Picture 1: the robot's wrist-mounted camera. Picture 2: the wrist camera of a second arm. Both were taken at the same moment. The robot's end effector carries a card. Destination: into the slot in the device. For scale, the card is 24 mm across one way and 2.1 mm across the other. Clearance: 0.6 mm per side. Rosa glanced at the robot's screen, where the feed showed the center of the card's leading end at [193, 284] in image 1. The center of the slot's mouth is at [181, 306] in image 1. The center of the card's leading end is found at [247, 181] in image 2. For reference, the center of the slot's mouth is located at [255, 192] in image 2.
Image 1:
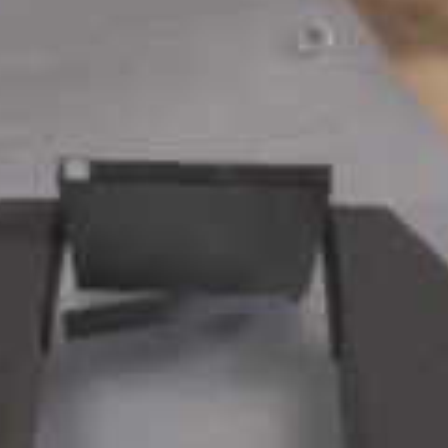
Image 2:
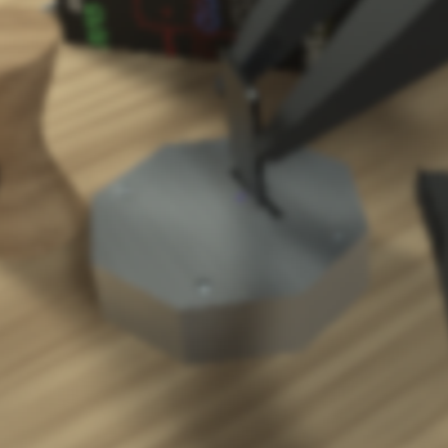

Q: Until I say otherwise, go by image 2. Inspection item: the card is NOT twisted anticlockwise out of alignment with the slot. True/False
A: True
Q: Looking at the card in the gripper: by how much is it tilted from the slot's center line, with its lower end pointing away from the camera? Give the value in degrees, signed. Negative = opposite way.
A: 0
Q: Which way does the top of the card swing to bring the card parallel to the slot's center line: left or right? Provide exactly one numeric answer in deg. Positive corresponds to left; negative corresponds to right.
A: 0
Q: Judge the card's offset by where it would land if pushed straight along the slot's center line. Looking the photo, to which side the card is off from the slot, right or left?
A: Left
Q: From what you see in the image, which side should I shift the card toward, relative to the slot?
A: The right
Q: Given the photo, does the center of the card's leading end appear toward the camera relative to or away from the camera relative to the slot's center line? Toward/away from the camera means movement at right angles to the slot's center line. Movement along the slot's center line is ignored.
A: Away
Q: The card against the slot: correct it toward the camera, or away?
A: toward the camera
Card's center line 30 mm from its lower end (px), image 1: [195, 180]
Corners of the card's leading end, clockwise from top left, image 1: [77, 272], [308, 277], [308, 296], [76, 292]
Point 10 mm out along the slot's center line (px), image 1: [182, 277]
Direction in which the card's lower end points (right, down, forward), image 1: [-0.06, 0.34, 0.94]
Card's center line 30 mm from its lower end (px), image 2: [239, 80]
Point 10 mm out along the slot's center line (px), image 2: [253, 160]
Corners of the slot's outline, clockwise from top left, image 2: [227, 170], [237, 166], [286, 215], [274, 220]
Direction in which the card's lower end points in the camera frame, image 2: [0.05, 0.81, 0.59]
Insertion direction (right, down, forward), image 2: [0.05, 0.81, 0.59]
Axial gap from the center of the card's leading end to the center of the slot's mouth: 3.1 mm
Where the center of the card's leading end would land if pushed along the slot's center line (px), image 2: [248, 191]
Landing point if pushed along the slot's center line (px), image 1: [193, 293]
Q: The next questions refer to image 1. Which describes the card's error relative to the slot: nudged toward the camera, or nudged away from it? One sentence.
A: It's nudged away from the camera.
